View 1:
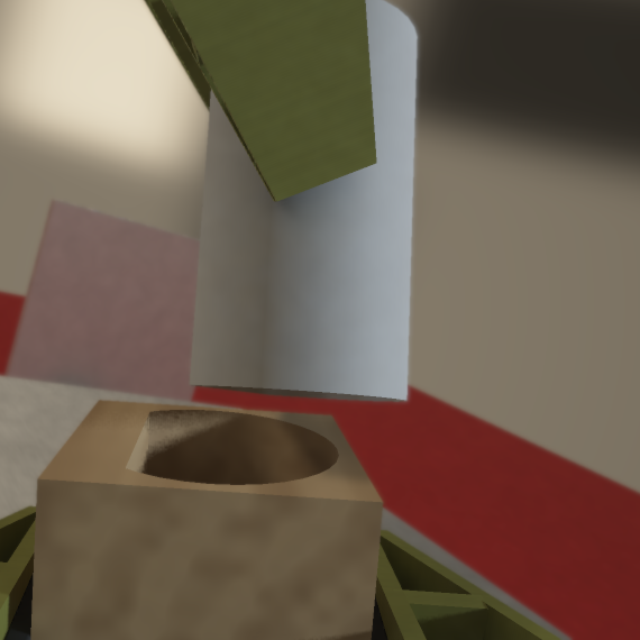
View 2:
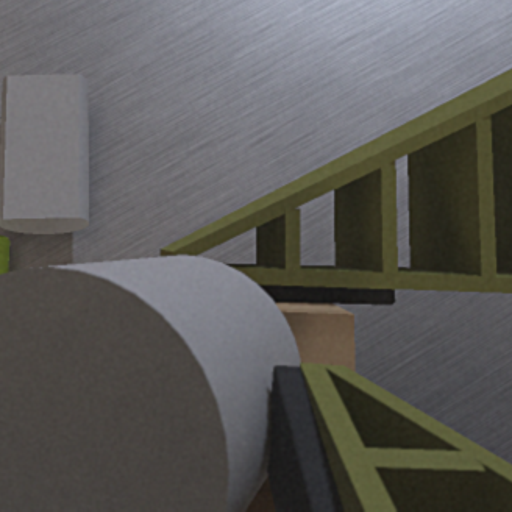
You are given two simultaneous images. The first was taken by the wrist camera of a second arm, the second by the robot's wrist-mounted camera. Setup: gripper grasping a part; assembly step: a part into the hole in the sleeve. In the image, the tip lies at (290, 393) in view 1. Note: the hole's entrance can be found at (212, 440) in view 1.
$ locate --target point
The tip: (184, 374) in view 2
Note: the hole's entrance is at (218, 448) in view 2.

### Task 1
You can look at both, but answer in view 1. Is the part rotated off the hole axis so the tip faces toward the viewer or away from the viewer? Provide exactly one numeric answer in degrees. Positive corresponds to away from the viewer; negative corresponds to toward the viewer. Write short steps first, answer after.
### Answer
If it were straight, the part would be seen about 78° from end-on
It's seen about 92° from end-on
Its rear end leans 92 - 78 = 14° away from the viewer, so its tip points toward the viewer
Final answer: -14
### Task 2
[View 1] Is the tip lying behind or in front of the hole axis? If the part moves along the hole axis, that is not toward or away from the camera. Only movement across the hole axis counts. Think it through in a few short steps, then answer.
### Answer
View 1: tip at (290, 393), hole at (212, 440)
View 2: tip at (184, 374), hole at (218, 448)
Let g be the gap along the axis, d the offset away from view 1's camera, and s the offset to the right in view 1
s ≈ 7.7 mm
In view 1 it looks 5.4 mm out along the axis: 0.96 g + 0.28 d - 0.02 s = 5.4
In view 2 it looks -1.8 mm across the axis (right is positive): -0.96 d + 0.29 s = -1.8
Solving: g = 4.6 mm, d = 4.2 mm
Final answer: behind
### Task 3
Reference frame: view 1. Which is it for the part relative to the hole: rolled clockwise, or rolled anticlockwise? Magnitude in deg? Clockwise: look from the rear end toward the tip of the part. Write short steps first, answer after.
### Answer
Across its tip, its midline runs from (213, 389) to (377, 398)
Matched to the hole, that would run from (203, 387) to (379, 399)
So it's rolled about 29° clockwise
Final answer: 29° clockwise
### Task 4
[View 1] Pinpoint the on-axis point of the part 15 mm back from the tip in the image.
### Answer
(298, 255)
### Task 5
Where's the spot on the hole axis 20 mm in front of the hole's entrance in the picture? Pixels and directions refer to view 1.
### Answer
(225, 242)
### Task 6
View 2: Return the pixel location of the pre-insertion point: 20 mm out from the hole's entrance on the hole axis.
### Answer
(230, 502)
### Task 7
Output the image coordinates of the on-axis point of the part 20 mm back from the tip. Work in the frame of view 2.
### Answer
(129, 407)
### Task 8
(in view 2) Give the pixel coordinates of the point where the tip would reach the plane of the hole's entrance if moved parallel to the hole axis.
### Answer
(183, 368)
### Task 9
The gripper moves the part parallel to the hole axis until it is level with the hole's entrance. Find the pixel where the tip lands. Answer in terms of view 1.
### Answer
(287, 435)
